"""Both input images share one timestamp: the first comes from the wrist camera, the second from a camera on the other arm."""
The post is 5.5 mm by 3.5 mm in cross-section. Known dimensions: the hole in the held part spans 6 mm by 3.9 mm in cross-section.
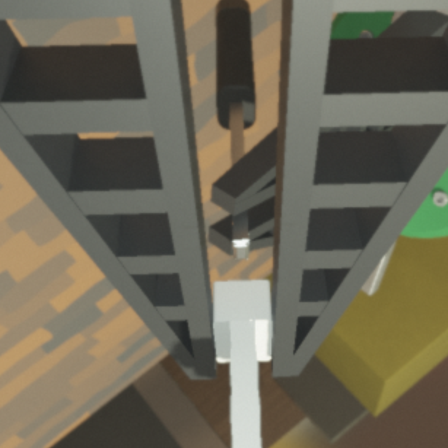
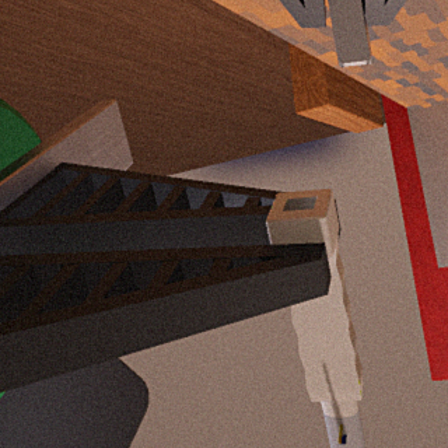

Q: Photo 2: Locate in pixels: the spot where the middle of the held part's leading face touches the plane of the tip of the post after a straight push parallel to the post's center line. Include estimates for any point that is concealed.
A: [274, 72]
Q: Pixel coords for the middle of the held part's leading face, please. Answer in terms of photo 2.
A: [300, 203]
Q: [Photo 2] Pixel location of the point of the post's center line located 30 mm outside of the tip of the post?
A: [380, 215]
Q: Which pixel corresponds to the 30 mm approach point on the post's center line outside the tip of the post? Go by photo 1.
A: [244, 366]
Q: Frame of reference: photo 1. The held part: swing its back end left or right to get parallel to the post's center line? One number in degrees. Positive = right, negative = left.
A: 0
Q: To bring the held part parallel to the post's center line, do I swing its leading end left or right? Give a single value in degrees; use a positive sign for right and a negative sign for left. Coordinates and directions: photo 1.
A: 0
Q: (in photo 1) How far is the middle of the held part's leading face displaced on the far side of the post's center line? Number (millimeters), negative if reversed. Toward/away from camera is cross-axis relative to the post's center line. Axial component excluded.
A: -15
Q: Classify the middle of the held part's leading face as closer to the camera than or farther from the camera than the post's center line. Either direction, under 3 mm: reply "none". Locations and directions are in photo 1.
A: Closer
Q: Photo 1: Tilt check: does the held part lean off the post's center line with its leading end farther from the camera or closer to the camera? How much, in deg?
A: 0 degrees
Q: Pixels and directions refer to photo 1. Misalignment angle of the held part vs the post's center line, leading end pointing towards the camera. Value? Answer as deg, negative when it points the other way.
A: 0
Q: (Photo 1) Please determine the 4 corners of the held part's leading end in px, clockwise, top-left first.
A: [212, 280], [269, 278], [268, 320], [217, 322]
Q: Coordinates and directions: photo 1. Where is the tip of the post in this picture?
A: [241, 252]
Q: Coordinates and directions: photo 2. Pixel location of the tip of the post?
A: [356, 63]
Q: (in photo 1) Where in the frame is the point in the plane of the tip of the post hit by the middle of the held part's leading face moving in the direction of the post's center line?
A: [238, 198]
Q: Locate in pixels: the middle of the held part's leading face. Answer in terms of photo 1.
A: [242, 301]
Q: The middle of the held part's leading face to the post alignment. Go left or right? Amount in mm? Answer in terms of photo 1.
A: 0 mm
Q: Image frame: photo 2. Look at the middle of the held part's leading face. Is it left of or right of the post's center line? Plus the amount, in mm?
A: 14 mm left
